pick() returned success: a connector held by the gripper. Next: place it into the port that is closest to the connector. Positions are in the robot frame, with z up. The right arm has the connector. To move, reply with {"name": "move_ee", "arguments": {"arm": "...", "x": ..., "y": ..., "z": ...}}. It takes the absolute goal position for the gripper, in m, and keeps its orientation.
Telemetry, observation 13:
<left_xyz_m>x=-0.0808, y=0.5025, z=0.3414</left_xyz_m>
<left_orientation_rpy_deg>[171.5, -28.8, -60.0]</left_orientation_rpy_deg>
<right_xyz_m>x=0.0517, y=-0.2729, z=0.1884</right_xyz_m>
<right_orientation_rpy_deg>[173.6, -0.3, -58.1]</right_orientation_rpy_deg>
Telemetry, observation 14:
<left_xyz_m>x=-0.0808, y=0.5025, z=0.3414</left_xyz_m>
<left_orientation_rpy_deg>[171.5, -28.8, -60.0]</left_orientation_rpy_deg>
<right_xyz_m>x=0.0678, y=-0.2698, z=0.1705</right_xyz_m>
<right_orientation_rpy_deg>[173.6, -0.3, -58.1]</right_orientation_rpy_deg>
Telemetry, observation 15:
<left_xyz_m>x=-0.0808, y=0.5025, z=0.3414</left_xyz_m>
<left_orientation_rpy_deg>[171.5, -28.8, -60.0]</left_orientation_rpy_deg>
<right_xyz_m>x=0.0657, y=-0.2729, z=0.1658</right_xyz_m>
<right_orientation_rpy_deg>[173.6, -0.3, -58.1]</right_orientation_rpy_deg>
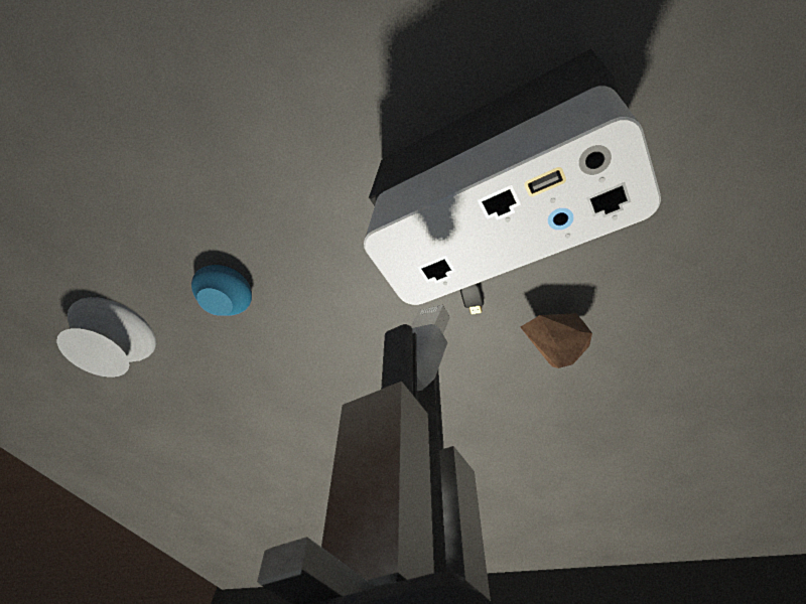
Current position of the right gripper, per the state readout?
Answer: x=0.0657, y=-0.2729, z=0.1658
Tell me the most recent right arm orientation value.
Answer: [173.6, -0.3, -58.1]
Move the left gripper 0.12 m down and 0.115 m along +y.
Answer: {"name": "move_ee", "arguments": {"arm": "left", "x": -0.0808, "y": 0.6175, "z": 0.2214}}
